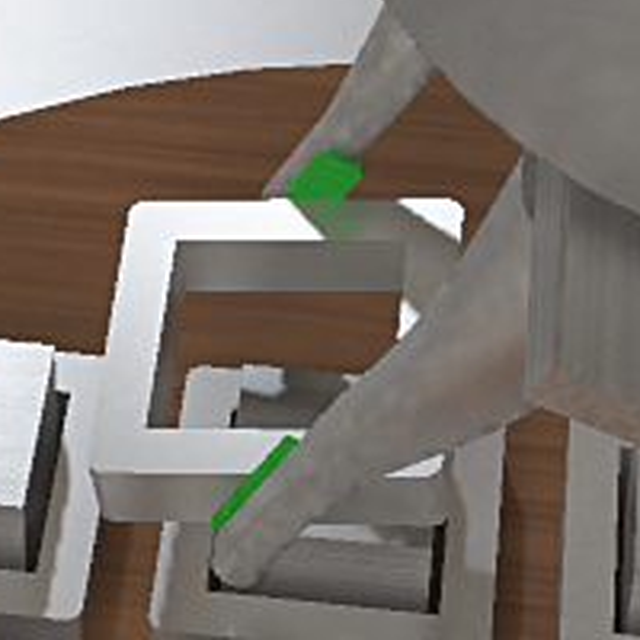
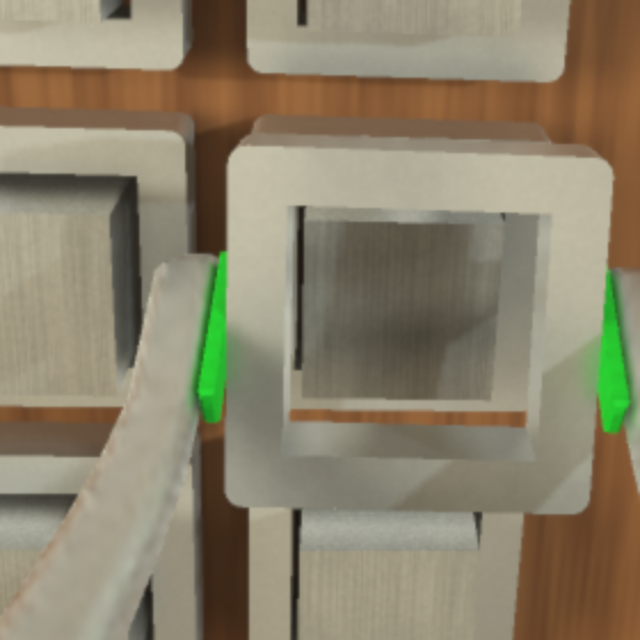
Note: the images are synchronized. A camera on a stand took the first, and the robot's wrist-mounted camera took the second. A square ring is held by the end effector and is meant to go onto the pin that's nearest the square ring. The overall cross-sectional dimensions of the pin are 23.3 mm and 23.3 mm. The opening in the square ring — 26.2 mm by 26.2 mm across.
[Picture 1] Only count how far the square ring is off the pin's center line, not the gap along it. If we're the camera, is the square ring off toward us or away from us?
away from us
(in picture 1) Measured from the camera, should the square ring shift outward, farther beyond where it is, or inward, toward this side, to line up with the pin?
Inward
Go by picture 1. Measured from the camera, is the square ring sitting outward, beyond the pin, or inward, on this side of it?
Outward
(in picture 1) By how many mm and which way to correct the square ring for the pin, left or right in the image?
5.5 mm right
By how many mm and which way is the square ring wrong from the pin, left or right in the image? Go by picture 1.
5.5 mm left
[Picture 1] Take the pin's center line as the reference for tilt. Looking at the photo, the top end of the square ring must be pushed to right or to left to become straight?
right
